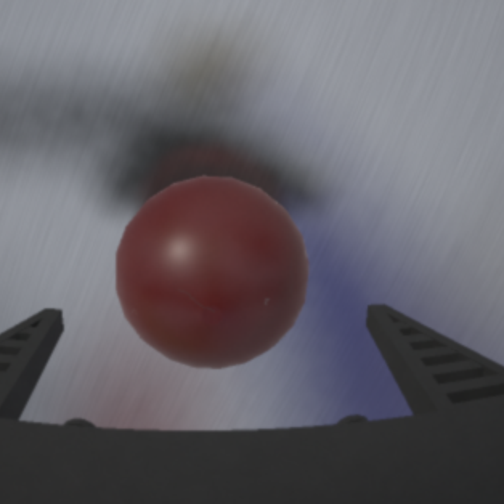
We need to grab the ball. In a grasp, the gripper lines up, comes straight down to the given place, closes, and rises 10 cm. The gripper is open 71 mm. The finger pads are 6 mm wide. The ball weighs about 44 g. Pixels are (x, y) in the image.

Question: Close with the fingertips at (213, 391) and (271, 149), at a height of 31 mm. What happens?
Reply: It's held firmly, and lifts cleanly.
